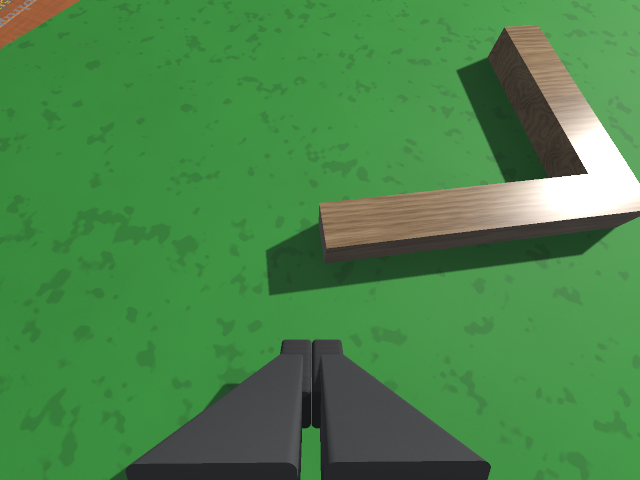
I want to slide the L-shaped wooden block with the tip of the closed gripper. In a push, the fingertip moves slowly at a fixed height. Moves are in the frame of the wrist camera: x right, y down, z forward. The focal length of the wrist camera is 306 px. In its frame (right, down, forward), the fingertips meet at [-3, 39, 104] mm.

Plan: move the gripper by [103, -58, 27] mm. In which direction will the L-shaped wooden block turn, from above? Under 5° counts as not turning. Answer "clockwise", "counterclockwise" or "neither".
neither
